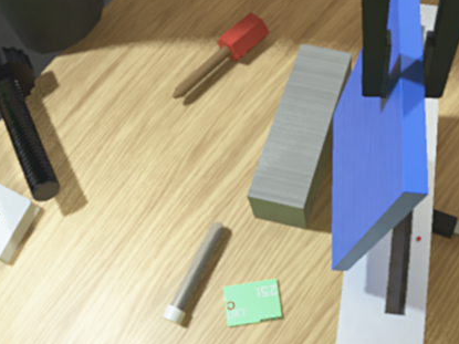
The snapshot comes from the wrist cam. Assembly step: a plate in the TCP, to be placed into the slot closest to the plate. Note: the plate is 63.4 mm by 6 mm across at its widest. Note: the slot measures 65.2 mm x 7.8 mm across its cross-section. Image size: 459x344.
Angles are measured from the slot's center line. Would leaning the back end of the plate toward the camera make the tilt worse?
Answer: Yes
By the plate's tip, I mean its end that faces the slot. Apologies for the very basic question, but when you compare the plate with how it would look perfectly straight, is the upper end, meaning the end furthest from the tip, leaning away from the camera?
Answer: No
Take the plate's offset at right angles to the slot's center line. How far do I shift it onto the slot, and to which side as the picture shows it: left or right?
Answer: 26.2 mm to the right
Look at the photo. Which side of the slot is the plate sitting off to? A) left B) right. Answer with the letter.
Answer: A
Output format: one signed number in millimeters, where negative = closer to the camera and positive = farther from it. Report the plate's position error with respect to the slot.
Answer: 8.0
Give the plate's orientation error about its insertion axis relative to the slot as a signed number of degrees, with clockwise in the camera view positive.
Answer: -6°
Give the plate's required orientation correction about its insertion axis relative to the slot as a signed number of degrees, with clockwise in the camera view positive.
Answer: 6°
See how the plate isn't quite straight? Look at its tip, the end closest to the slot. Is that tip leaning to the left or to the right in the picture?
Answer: Left
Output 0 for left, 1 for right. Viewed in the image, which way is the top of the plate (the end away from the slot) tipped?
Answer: 1
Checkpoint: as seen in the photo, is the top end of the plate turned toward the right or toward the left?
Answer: right
